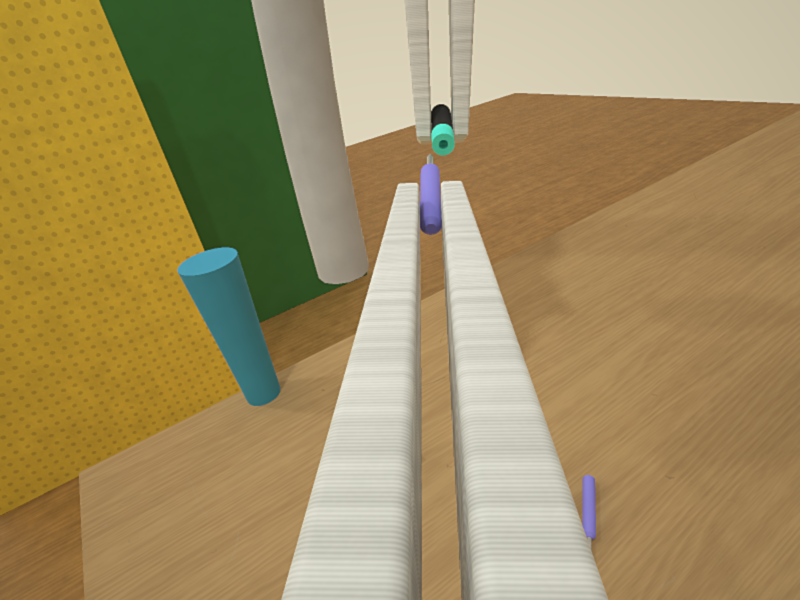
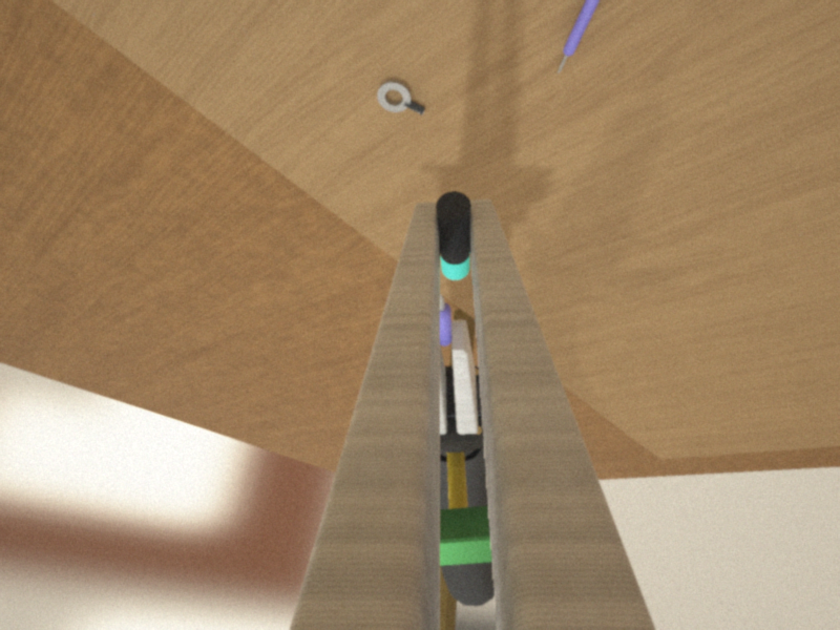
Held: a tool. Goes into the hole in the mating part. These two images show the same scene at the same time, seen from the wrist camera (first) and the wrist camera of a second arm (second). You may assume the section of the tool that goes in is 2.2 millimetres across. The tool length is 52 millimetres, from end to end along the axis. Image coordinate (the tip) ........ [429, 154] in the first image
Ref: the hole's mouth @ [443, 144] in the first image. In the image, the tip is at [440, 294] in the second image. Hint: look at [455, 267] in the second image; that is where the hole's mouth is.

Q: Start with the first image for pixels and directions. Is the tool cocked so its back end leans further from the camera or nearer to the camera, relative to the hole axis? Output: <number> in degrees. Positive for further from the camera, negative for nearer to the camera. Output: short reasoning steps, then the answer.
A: If it were straight, the tool would be seen about 24° from end-on
It's seen about 24° from end-on
Its back end leans 24 - 24 = 0°
Answer: 0
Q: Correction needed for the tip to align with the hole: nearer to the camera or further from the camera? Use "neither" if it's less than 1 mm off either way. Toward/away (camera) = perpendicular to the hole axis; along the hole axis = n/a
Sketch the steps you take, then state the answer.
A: The first image: tip at [429, 154], hole at [443, 144]
The second image: tip at [440, 294], hole at [455, 267]
Let g be the gap along the axis, d the offset away from the first image's camera, and s the offset to the right in the first image
s ≈ -5.5 mm
In the first image it looks 2.9 mm out along the axis: 0.38 g + 0.92 d + 0.03 s = 2.9
In the second image it looks 9.4 mm out along the axis: 0.46 g - 0.89 d + 0.04 s = 9.4
Solving: g = 15.2 mm, d = -2.9 mm
Answer: Further
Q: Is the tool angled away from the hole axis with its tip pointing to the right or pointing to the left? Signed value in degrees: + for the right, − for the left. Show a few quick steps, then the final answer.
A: Tip at [429, 154]
50 mm back along its center line: [430, 225]
If it were straight, that would be at [432, 223]
The difference has a component of 1.3 px to the left
At about 3.31 px/mm, that's 1.3 / 3.31 = 0.4 mm
Its back end leans asin(0.4 / 50) = 0° that way
Answer: 0
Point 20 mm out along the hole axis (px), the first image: [445, 165]
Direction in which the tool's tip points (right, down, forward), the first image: [0.04, -0.66, 0.75]
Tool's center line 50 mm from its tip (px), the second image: [444, 338]
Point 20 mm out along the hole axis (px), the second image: [456, 292]
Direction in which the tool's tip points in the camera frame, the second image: [-0.07, -0.36, -0.93]
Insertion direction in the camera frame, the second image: [-0.08, -0.37, -0.92]
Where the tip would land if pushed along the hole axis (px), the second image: [438, 275]
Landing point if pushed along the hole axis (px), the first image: [429, 138]
